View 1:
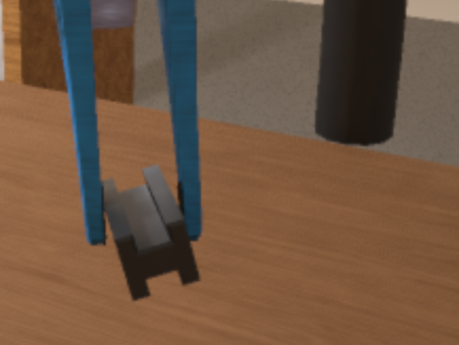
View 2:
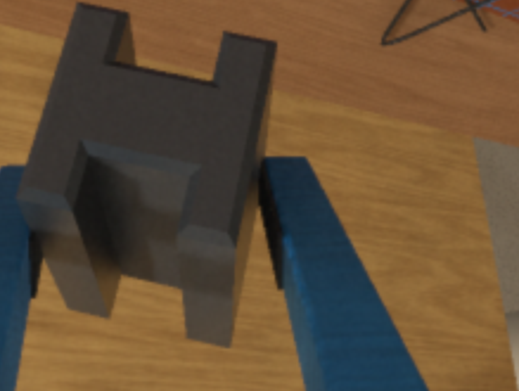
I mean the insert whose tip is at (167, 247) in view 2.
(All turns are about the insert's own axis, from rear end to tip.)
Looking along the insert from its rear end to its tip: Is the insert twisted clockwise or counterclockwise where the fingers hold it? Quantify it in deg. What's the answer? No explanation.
Clockwise, 15°
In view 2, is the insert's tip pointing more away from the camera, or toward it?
Away
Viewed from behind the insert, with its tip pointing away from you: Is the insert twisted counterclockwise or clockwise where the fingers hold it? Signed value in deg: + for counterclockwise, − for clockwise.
-15
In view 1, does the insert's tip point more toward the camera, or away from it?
Toward
